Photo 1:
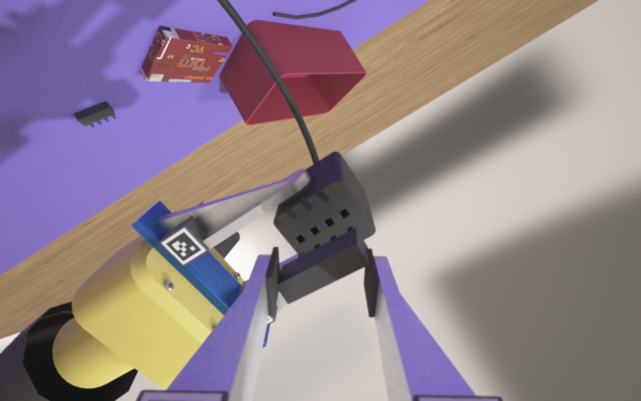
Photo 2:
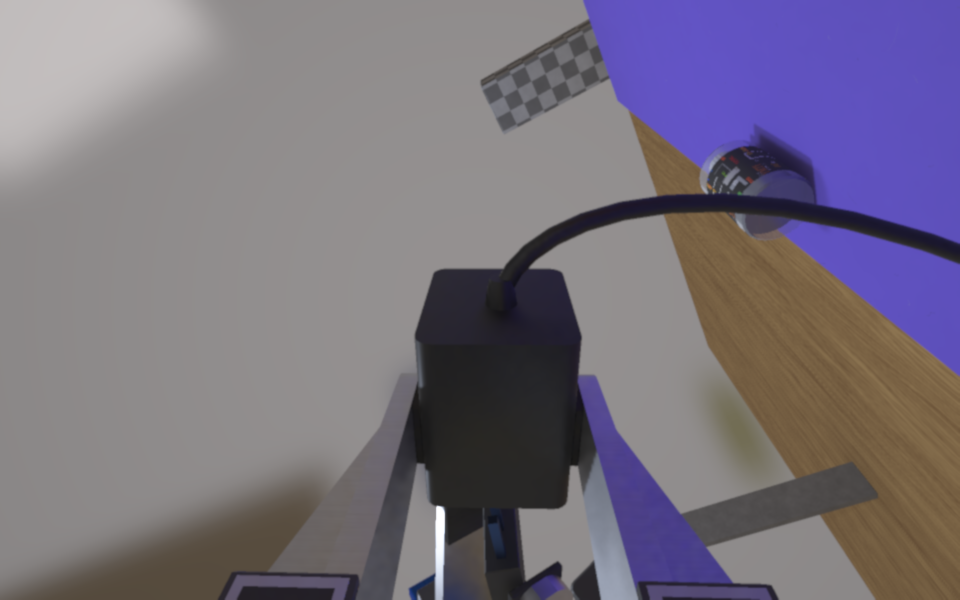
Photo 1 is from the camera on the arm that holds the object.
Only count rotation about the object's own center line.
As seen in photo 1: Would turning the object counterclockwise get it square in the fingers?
no
